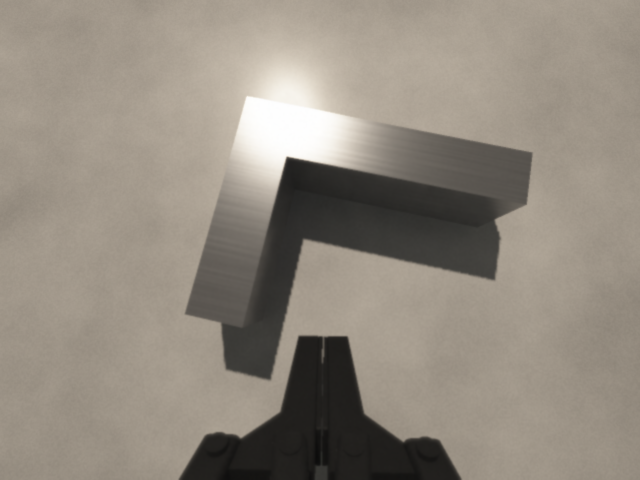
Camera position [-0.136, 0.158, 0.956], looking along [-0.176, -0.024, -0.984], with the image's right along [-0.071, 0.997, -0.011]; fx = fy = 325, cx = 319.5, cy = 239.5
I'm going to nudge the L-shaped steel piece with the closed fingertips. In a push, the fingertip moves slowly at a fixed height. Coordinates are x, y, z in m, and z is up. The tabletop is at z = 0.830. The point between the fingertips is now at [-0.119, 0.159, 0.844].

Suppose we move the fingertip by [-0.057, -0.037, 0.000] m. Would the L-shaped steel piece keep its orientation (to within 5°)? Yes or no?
No

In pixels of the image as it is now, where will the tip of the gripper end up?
[232, 181]

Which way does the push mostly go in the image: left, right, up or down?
up

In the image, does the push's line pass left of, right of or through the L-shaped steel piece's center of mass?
Left of it

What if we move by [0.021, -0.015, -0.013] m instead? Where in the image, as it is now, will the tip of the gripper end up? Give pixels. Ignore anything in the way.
[277, 401]

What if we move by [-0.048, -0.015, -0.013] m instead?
[293, 217]

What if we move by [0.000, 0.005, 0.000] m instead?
[338, 352]

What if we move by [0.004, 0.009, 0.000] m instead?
[349, 367]

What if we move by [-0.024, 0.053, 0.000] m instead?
[483, 288]

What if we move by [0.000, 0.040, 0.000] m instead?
[445, 360]
